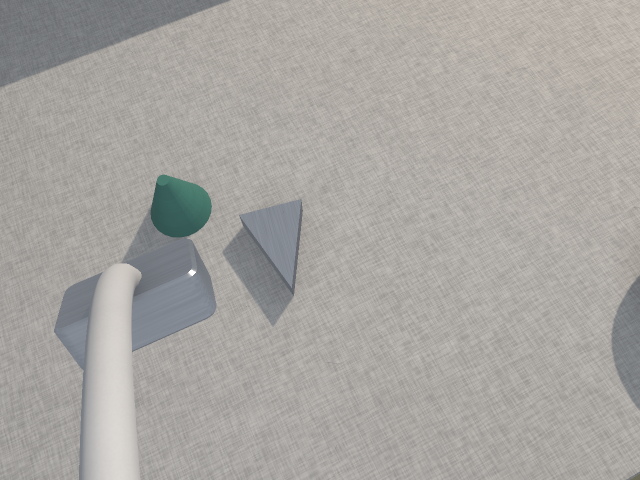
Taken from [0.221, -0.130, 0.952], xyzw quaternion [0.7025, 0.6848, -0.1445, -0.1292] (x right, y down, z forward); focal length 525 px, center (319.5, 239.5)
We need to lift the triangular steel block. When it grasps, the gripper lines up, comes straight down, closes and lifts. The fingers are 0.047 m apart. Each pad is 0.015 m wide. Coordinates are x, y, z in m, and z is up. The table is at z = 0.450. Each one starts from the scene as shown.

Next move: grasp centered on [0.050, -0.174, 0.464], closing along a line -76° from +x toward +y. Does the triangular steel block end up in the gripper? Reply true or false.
false

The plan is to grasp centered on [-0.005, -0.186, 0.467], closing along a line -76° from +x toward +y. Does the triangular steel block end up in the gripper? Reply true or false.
false
